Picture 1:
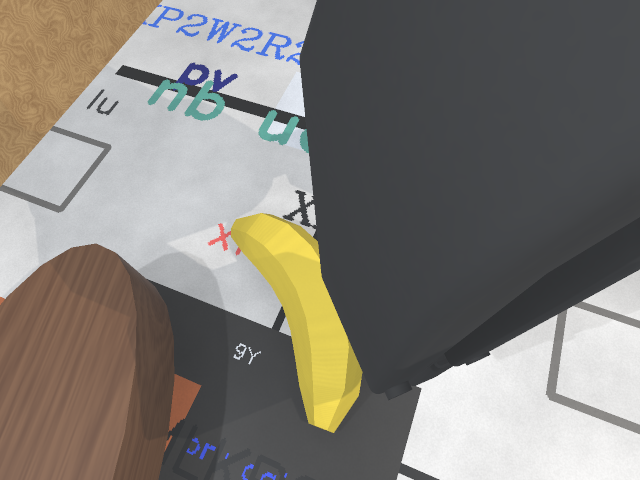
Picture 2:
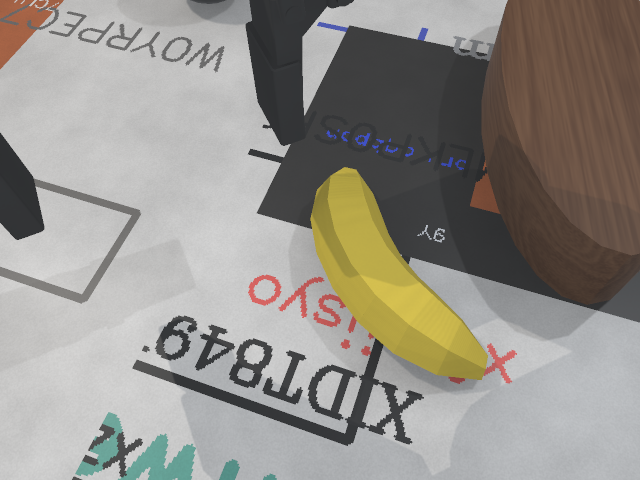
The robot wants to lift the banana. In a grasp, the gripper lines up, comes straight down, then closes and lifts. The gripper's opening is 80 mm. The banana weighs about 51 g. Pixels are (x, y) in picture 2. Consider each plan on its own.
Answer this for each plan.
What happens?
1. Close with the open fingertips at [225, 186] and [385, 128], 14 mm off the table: The fingers miss it, and close on air.
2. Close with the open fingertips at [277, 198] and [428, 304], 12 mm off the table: A finger hits the banana on the way in.
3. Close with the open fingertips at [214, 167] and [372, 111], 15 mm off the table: The fingers miss it, and close on air.
